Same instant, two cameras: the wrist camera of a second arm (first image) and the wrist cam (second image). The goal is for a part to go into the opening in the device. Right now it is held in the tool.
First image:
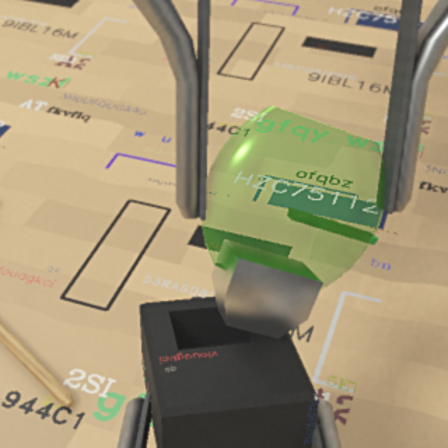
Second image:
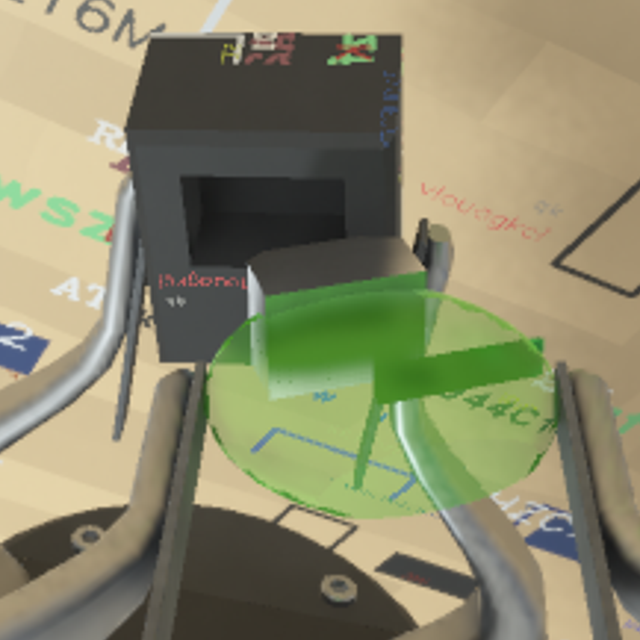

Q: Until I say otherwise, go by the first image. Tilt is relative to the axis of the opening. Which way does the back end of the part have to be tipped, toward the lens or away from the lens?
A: Toward the lens

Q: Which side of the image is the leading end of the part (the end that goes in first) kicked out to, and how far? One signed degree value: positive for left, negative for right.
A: 17°

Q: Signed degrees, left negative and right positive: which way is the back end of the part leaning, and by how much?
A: +17°

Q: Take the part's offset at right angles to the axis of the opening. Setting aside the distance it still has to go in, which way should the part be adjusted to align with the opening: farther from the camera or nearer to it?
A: Farther

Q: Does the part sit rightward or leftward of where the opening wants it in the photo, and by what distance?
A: Rightward, 5.0 mm
